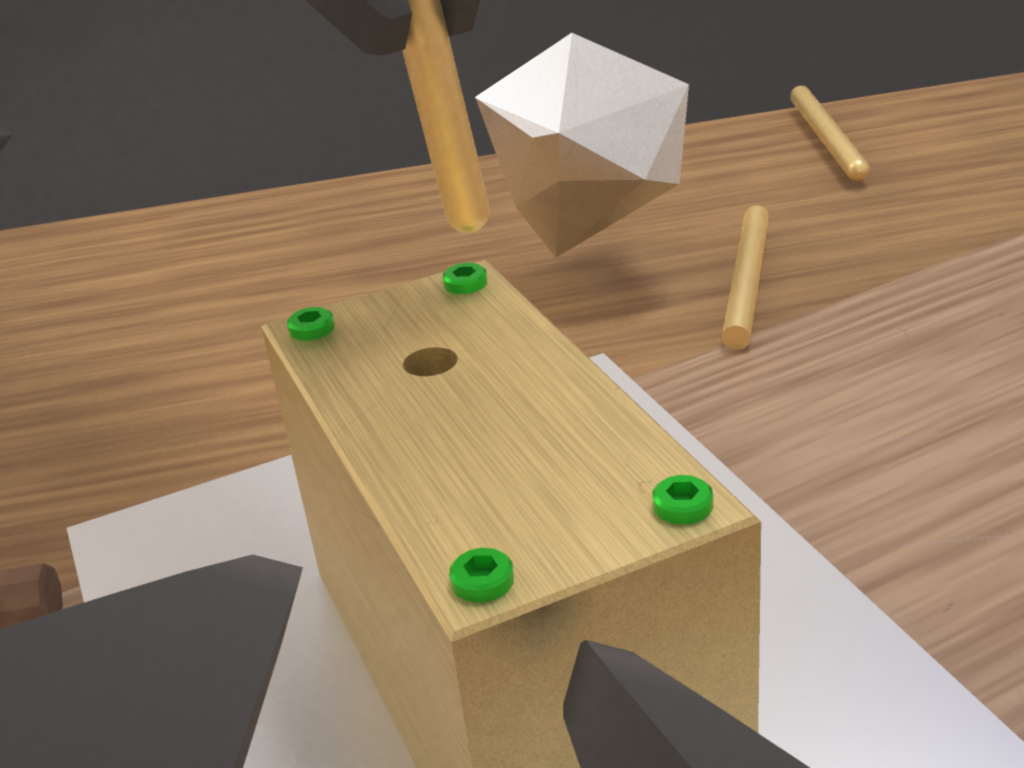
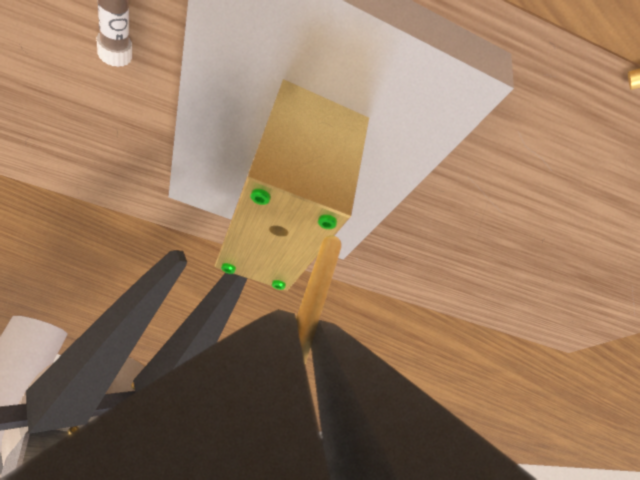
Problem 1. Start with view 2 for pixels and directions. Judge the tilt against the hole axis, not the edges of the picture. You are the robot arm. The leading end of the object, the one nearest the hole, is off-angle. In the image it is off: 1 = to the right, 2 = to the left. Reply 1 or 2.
1

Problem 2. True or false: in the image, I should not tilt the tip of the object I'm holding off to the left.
False

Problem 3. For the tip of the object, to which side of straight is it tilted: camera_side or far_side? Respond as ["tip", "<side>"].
["tip", "far_side"]

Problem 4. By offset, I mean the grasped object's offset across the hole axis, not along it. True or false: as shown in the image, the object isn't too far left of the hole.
True

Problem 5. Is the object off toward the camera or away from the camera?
toward the camera
